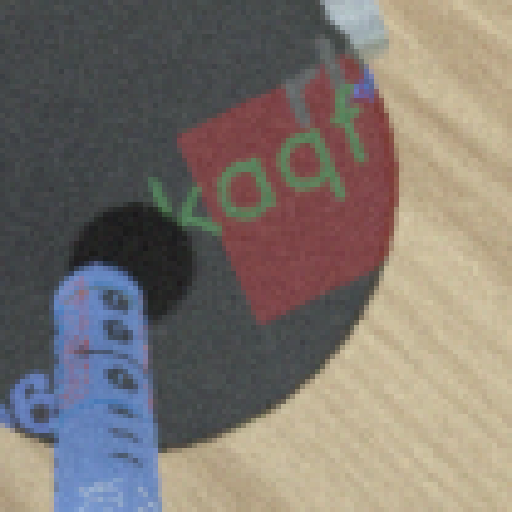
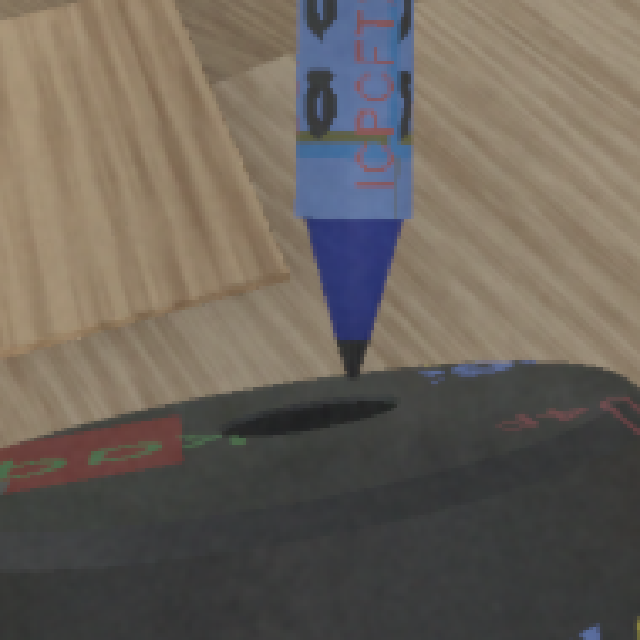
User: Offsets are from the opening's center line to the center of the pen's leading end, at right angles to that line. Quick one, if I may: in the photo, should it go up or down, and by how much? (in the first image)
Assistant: Down, 1.2 mm
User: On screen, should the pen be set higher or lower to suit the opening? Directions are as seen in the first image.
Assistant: lower
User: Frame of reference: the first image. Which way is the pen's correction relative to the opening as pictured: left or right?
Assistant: Right
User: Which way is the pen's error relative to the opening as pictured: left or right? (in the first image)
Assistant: Left
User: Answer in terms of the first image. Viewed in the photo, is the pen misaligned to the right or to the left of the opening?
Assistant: Left
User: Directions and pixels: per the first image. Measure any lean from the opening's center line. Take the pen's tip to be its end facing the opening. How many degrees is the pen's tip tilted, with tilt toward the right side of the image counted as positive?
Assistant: 10°
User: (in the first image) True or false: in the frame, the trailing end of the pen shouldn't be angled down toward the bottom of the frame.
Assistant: True
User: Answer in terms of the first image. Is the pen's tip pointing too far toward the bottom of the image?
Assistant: No
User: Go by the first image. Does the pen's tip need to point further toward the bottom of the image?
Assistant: Yes
